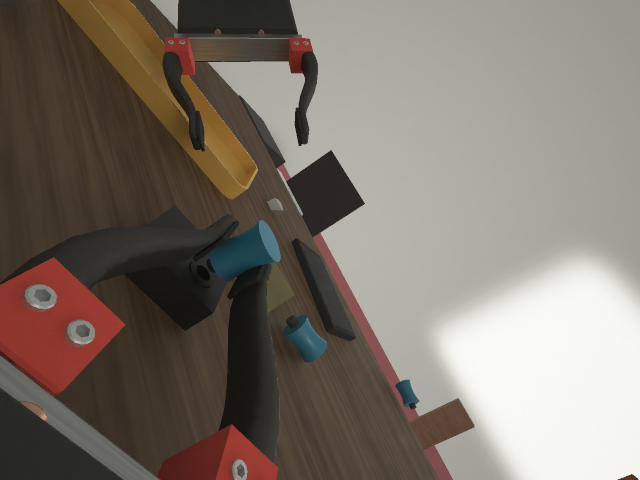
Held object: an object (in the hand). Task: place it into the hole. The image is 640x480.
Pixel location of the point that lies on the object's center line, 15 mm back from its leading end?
[240, 253]
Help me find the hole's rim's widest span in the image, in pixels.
18
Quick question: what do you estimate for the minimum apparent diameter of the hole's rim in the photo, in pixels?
10
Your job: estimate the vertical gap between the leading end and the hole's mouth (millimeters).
3.3
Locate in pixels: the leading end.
[211, 265]
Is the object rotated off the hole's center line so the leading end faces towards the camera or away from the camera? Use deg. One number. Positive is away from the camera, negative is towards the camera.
-1
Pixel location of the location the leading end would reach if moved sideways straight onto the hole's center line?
[209, 268]
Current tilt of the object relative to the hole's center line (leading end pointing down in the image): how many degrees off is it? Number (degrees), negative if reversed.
-10
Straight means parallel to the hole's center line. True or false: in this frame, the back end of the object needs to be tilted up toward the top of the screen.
True
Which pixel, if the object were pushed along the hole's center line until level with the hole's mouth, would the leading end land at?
[205, 269]
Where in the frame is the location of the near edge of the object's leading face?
[207, 268]
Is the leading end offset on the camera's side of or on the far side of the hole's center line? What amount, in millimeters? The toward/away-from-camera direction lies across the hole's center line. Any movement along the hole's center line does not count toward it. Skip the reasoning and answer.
3.0 mm to the far side
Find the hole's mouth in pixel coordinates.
[203, 272]
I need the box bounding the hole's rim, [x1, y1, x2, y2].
[196, 265, 210, 280]
